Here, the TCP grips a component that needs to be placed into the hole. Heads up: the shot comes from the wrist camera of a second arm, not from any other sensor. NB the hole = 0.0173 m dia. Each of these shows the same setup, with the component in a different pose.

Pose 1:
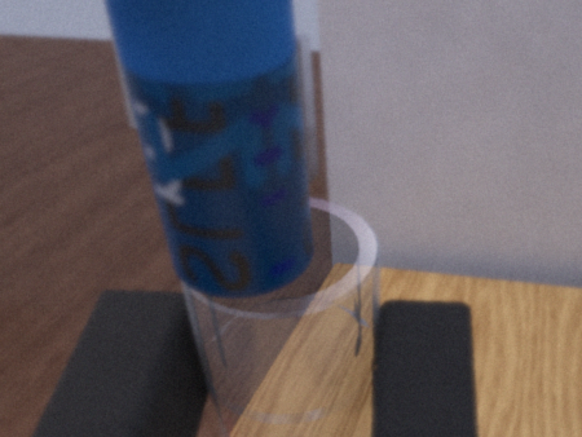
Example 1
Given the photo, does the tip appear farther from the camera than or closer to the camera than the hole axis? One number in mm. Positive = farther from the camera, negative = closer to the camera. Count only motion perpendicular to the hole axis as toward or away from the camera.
-3

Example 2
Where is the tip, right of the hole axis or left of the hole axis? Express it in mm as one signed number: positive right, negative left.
-4
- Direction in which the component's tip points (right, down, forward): [-0.03, 0.73, 0.68]
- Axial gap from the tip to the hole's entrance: 2 mm

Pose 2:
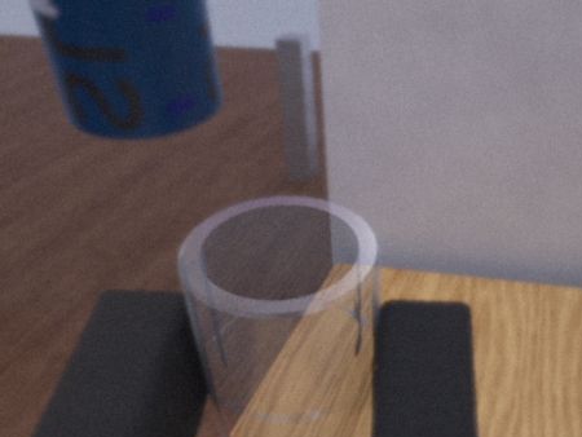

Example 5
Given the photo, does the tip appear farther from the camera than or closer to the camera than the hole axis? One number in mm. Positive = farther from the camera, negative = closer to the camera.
+5

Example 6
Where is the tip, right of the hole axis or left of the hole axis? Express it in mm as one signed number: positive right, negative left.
-11
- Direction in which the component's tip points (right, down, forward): [-0.03, 0.74, 0.68]
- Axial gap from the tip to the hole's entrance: 15 mm

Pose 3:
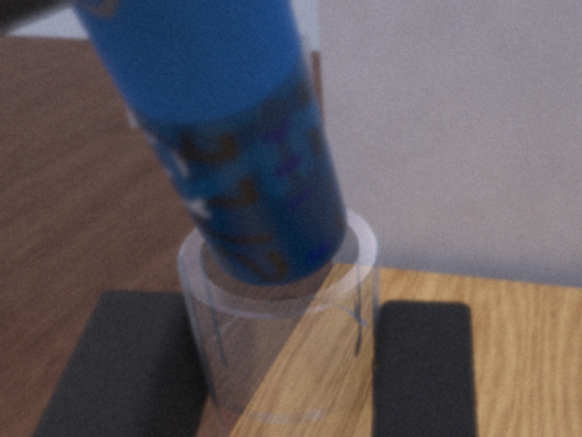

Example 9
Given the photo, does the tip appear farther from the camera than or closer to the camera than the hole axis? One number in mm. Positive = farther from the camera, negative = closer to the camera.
-2

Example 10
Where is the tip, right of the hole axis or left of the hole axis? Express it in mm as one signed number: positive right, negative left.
0
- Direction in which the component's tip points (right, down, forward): [0.09, 0.51, 0.86]
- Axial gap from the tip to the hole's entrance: 4 mm

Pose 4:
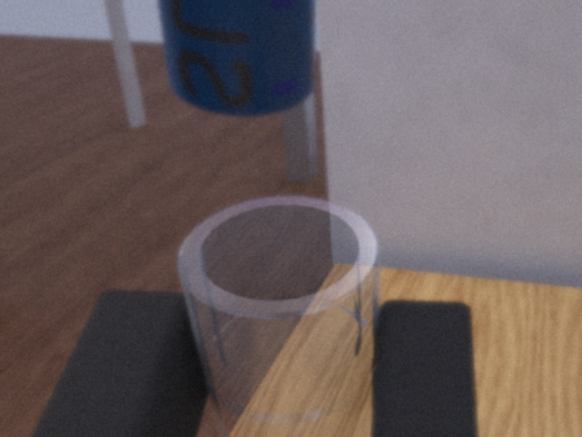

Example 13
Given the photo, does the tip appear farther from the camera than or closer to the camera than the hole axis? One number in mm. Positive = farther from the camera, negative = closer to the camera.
+7

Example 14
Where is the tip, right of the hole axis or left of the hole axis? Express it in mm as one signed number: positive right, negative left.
-2
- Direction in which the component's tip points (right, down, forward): [-0.11, 0.69, 0.72]
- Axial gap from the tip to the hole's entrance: 16 mm

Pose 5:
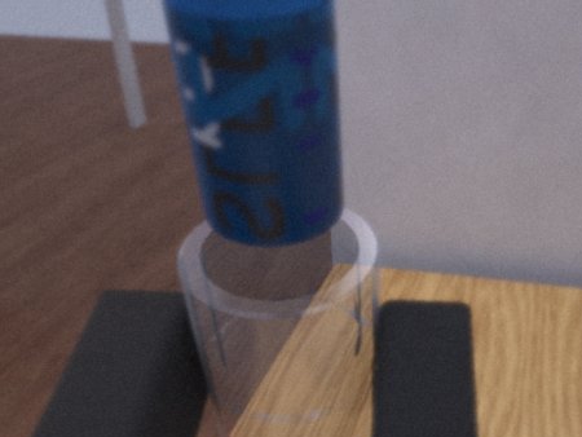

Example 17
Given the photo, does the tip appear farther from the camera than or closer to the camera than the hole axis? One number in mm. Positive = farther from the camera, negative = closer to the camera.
0

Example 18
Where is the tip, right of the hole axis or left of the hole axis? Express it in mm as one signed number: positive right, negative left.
0
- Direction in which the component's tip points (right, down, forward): [-0.03, 0.74, 0.68]
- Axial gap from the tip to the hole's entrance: 5 mm

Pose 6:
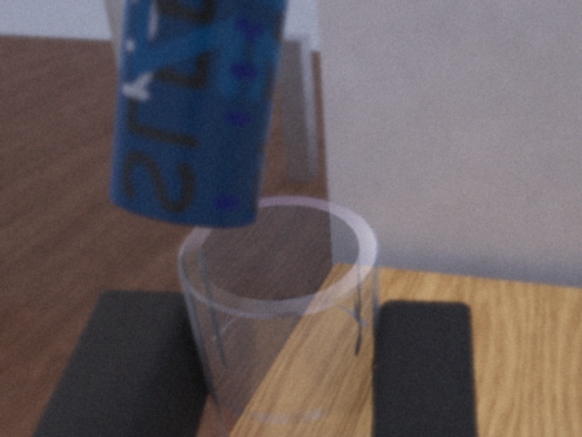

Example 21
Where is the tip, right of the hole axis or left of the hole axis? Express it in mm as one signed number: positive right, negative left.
-9
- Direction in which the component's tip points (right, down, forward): [-0.21, 0.92, 0.32]
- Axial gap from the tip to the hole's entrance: 6 mm

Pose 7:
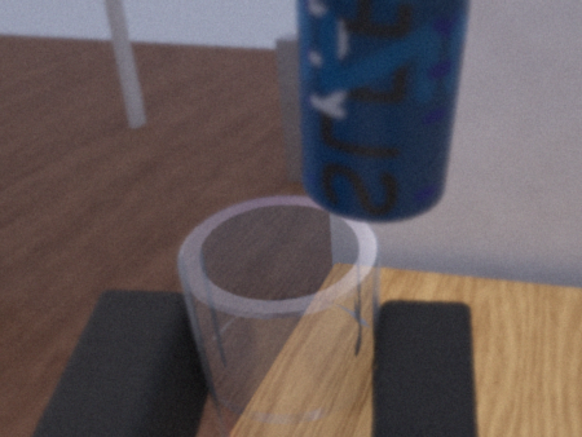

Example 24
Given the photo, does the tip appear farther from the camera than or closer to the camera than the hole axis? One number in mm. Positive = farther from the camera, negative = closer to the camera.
-2

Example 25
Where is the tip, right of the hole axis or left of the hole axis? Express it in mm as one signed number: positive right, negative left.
+10
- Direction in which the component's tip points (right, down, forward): [-0.08, 0.70, 0.71]
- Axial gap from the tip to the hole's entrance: 9 mm

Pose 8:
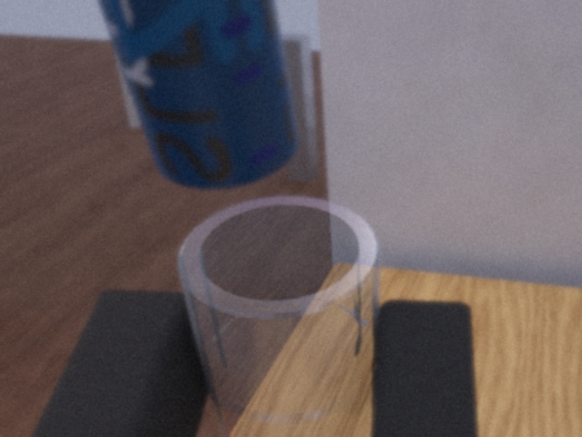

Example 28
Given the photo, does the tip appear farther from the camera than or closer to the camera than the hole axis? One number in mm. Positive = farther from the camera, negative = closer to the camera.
+3

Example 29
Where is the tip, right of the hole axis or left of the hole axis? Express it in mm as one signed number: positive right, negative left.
-4
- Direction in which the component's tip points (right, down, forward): [0.03, 0.68, 0.73]
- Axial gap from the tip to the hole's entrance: 11 mm
